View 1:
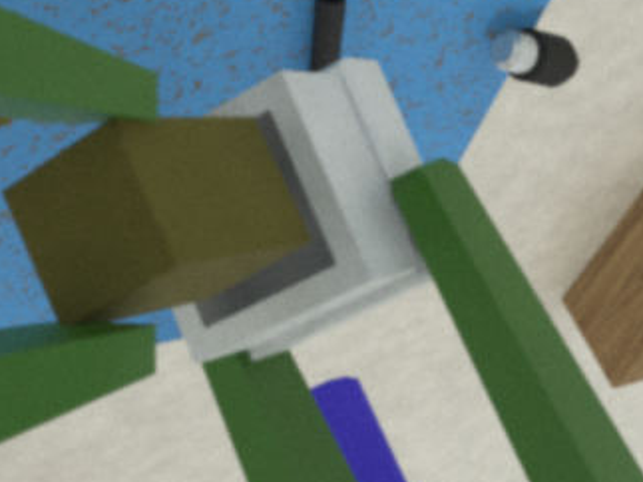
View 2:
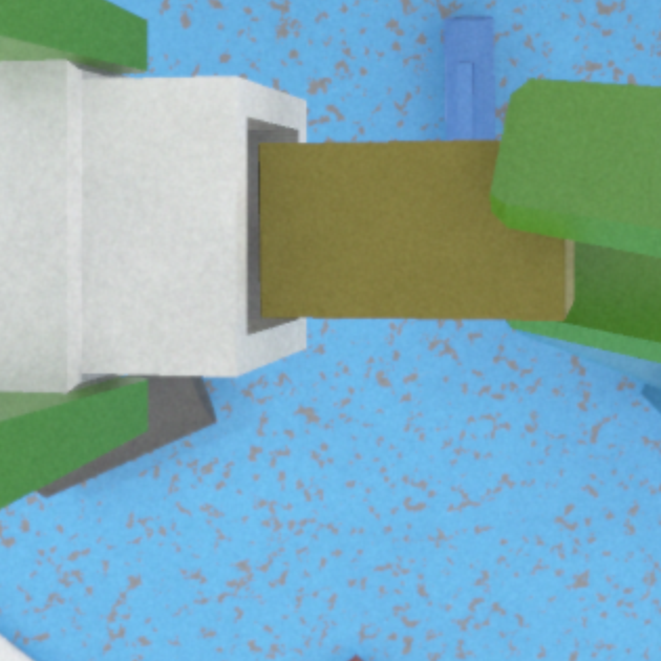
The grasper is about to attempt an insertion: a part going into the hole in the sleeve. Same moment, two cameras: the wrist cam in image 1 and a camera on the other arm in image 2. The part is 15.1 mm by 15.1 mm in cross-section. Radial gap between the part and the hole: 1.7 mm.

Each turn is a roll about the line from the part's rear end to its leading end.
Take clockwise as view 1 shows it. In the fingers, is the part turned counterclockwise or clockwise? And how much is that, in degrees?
27° counterclockwise
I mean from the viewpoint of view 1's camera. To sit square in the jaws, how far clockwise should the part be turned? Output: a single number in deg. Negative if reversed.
27
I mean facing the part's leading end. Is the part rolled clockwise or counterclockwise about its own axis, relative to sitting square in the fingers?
Clockwise
